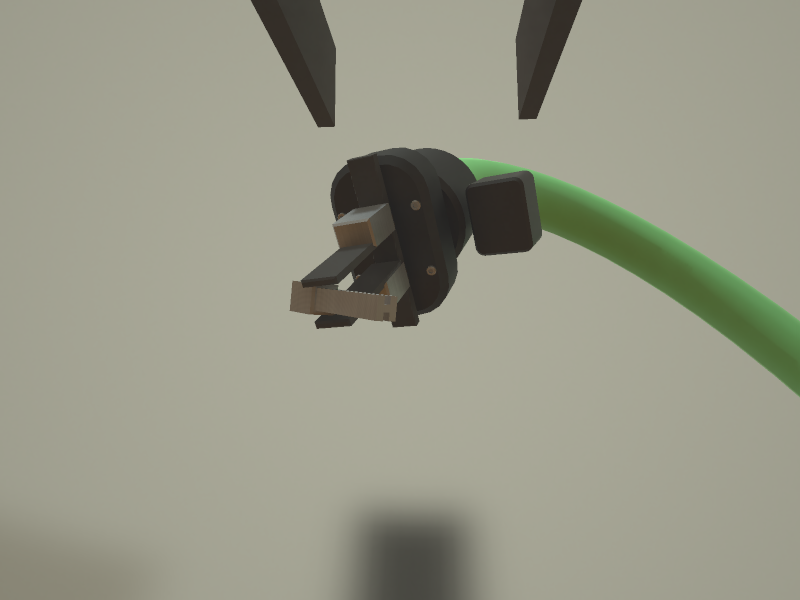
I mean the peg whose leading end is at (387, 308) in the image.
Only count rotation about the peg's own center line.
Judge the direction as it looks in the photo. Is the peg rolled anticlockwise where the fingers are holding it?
no

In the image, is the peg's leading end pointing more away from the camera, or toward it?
toward

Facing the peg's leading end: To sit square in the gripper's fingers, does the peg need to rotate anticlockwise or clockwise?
anticlockwise

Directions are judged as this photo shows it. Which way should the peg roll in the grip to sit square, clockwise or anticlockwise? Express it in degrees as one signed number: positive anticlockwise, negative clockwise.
+28

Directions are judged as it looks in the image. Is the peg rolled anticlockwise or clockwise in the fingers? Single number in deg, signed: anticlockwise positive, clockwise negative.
-28
